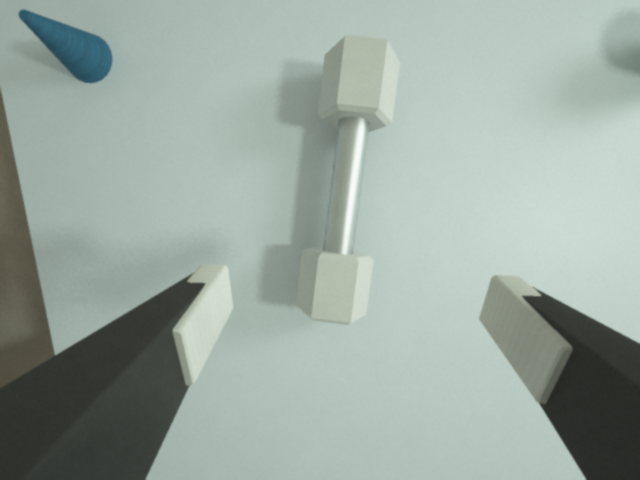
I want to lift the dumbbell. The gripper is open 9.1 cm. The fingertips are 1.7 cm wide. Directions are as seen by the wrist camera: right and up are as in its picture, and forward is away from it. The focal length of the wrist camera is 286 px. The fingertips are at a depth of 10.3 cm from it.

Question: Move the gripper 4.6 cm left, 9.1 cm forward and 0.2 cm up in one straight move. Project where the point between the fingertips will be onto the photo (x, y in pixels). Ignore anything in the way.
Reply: (271, 265)

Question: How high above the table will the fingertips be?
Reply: 5.9 cm

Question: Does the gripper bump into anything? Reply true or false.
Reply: false

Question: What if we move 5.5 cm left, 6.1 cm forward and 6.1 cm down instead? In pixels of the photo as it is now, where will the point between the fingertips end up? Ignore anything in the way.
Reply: (245, 380)

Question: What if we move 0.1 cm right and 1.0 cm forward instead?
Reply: (353, 288)

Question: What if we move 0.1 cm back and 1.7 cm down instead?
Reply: (356, 341)

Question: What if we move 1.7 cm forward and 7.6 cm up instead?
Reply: (350, 104)
